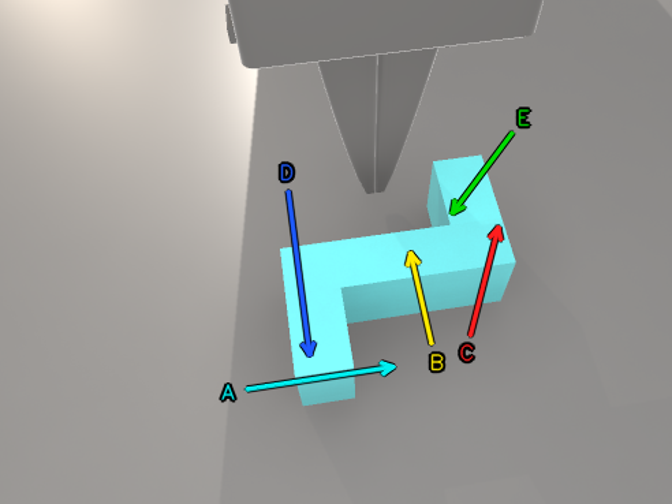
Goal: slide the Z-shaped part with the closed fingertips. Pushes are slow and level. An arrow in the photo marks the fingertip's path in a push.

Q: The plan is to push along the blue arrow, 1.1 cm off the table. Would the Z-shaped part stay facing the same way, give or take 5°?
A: No.
